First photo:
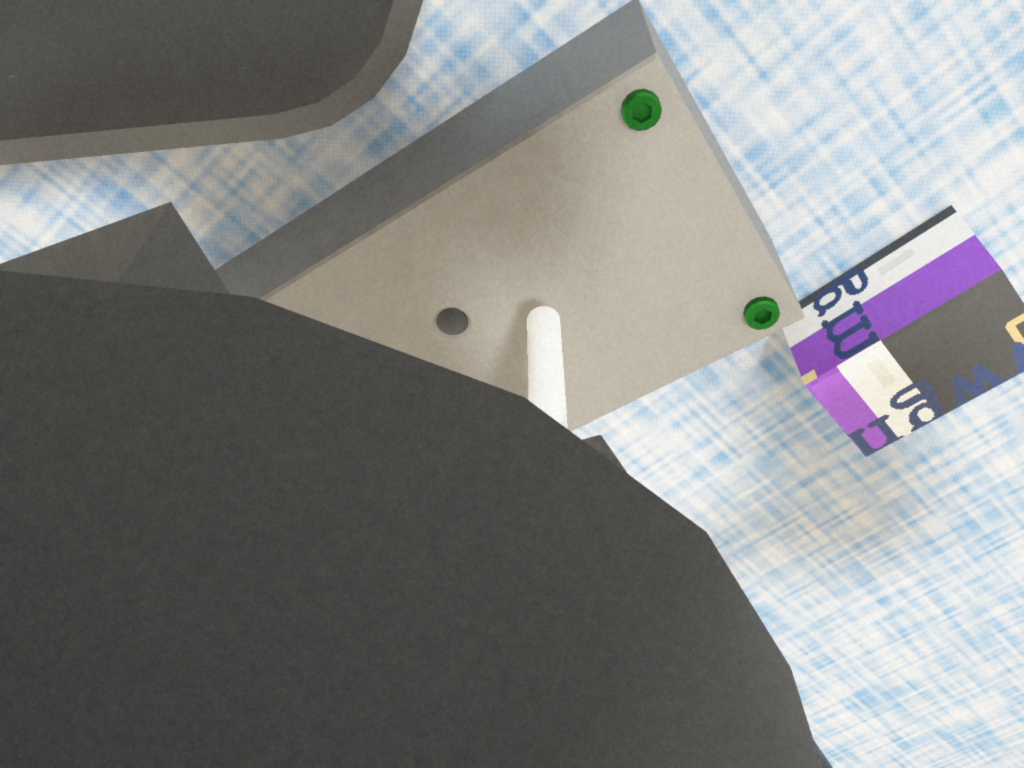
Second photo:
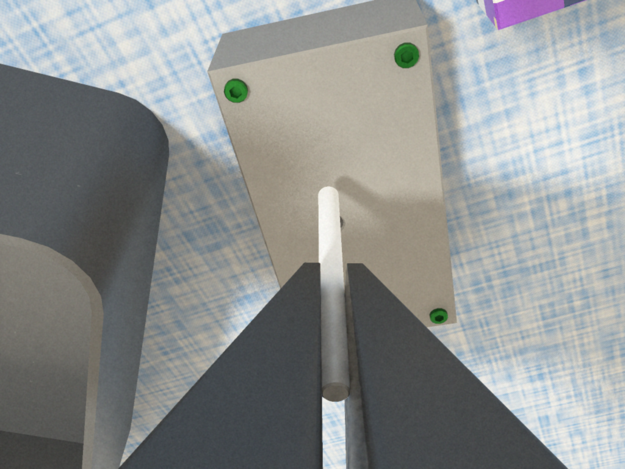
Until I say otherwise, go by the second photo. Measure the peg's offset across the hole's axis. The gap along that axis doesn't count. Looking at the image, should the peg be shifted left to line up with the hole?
No

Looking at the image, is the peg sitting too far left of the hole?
Yes

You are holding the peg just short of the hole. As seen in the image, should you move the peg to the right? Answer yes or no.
Yes

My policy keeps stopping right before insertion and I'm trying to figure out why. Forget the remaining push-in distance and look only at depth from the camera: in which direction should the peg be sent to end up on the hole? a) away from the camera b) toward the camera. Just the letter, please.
a
